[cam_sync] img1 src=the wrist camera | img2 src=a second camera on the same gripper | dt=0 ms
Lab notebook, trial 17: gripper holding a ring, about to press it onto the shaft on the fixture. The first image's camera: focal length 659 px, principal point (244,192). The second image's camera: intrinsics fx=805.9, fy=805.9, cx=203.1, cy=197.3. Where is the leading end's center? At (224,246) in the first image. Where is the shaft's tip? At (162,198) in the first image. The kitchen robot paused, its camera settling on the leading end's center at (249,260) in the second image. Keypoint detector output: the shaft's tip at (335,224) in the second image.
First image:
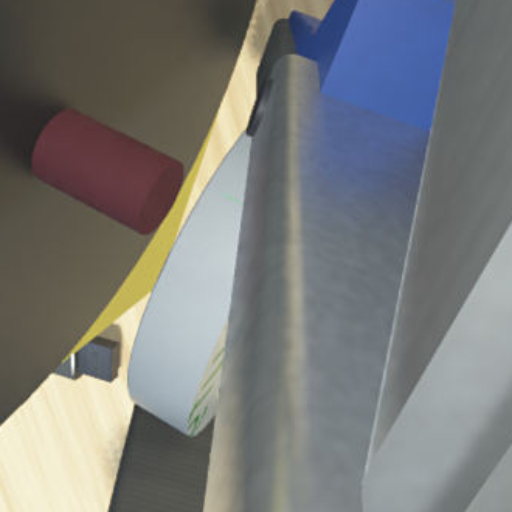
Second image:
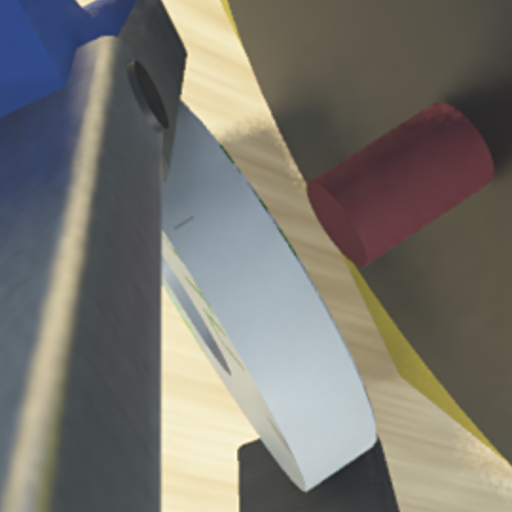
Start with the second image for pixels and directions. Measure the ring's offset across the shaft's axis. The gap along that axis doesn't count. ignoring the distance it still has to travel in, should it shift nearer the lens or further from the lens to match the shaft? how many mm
further from the lens, 1.1 mm

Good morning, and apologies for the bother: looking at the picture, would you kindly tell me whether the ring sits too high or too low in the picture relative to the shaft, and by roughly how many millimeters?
Too high, by 1.9 mm

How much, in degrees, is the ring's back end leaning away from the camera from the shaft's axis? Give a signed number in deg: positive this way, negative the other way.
0

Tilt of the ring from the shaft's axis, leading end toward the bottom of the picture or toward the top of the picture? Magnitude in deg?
Down, 1°
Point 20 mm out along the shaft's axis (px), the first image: (283,261)
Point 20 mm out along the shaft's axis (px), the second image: (195,314)
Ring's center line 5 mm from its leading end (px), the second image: (213,283)
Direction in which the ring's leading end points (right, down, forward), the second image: [0.85, -0.51, 0.15]
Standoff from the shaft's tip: 11.4 mm
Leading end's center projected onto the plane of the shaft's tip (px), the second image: (329,209)
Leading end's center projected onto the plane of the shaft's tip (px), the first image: (157,211)

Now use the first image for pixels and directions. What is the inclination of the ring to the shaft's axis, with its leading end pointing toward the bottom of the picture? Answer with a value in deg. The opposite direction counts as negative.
0
